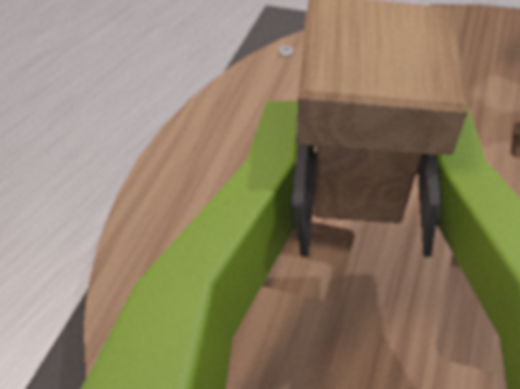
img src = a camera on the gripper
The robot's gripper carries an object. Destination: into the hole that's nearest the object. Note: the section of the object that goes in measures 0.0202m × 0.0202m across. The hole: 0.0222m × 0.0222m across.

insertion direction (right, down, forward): [0.00, 0.66, 0.75]
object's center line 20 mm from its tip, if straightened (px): [357, 124]
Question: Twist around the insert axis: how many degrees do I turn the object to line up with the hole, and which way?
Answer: 14°, clockwise
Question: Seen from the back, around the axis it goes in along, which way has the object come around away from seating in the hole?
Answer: Counterclockwise
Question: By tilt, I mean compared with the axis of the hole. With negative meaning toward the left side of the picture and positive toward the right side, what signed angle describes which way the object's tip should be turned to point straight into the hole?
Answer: +7°
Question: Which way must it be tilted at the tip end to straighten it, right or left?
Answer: right
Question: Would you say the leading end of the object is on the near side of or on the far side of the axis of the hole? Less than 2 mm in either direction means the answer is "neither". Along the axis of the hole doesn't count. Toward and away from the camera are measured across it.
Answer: neither
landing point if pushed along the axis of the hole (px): [359, 247]
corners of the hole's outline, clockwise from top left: [278, 213], [357, 230], [334, 303], [248, 283]
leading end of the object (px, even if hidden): [358, 185]
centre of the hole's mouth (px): [305, 256]
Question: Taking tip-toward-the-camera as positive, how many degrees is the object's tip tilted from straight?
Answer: -3 degrees
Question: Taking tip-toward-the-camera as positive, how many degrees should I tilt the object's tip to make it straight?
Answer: 3 degrees
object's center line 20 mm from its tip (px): [368, 127]
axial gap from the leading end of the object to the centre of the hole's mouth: 25.6 mm
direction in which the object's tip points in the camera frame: [-0.12, 0.63, 0.77]
